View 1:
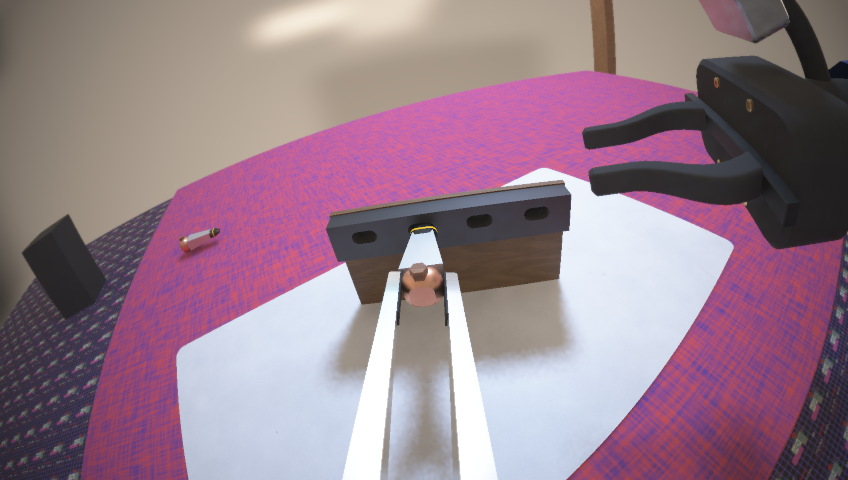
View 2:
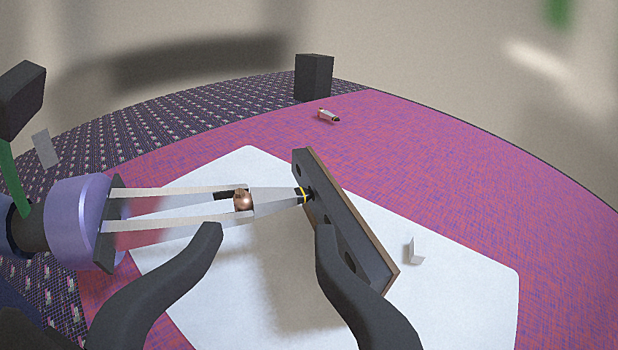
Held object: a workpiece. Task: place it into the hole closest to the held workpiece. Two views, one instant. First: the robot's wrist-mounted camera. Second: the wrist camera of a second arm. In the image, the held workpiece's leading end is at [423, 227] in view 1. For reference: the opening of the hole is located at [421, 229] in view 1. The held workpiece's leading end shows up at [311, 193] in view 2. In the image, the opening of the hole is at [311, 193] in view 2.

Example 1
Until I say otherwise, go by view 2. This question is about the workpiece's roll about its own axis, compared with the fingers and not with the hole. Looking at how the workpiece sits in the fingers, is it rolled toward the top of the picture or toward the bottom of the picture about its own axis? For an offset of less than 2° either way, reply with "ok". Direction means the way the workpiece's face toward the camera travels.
up

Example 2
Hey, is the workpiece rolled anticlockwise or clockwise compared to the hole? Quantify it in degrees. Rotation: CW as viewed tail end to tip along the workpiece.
0°

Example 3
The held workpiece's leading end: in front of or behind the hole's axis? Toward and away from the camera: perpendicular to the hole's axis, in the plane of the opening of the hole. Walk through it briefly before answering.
View 2: tip at [311, 193], hole at [311, 193]
View 1: tip at [423, 227], hole at [421, 229]
Let g be the gap along the axis, d the offset away from view 2's camera, and s the offset downward in view 2
s ≈ 0.0 mm
In view 2 it looks 0.0 mm out along the axis: 0.95 g + 0.31 d = 0.0
In view 1 it looks 1.7 mm across the axis (right is positive): -0.61 d + 0.79 s = 1.7
Solving: g = 0.9 mm, d = -2.8 mm
Final answer: in front

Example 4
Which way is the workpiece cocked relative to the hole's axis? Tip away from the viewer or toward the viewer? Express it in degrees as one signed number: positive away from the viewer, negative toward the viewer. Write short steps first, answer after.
If it were straight, the workpiece would be seen about 72° from end-on
It's seen about 72° from end-on
Its tail end leans 72 - 72 = 0°
Final answer: 0
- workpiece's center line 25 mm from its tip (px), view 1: [423, 249]
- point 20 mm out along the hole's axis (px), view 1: [420, 247]
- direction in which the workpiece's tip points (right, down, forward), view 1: [0.00, -0.56, 0.83]
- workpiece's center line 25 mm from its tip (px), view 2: [282, 197]
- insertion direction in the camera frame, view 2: [0.94, -0.13, 0.31]
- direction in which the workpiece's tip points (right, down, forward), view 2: [0.94, -0.13, 0.31]
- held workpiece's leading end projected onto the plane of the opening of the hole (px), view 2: [312, 193]
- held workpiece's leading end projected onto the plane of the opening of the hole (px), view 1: [423, 226]
